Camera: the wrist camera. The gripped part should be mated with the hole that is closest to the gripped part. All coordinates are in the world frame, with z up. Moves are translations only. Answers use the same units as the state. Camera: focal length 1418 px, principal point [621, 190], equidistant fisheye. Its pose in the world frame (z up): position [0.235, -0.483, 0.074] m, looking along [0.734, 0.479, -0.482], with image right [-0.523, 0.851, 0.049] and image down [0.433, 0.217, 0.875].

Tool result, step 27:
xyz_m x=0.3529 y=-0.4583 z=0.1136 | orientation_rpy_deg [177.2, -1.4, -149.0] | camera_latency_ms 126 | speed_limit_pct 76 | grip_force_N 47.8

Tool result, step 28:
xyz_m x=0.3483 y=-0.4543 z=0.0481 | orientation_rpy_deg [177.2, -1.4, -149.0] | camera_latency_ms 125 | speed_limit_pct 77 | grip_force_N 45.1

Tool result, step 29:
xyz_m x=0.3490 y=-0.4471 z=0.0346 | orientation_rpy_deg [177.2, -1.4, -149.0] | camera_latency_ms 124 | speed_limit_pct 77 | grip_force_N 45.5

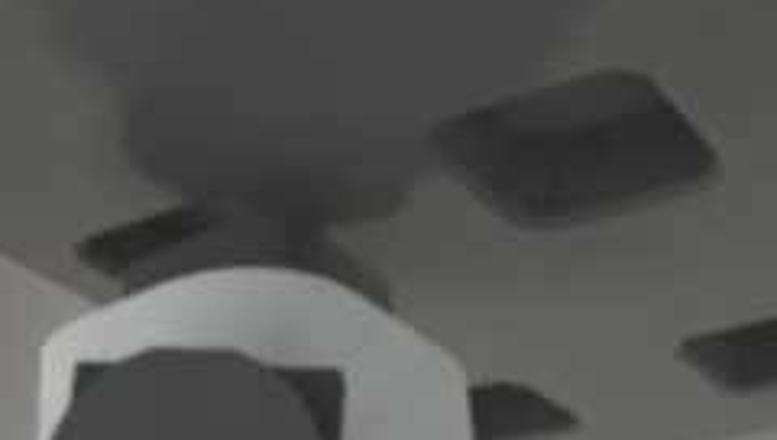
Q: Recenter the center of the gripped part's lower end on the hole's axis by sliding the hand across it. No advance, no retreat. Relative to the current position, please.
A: x=0.0100 y=-0.0019 z=0.0000

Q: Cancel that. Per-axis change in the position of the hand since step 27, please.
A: x=-0.0039 y=0.0112 z=-0.0790

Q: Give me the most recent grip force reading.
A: 45.5 N

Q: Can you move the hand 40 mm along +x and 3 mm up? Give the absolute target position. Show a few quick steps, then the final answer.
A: Now at x=0.3490 y=-0.4471 z=0.0346
Move by x=0.0400 y=0.0000 z=0.0030
x: 0.3490 + 0.0400 = 0.3890
y: -0.4471 + 0.0000 = -0.4471
z: 0.0346 + 0.0030 = 0.0376
Answer: x=0.3890 y=-0.4471 z=0.0376
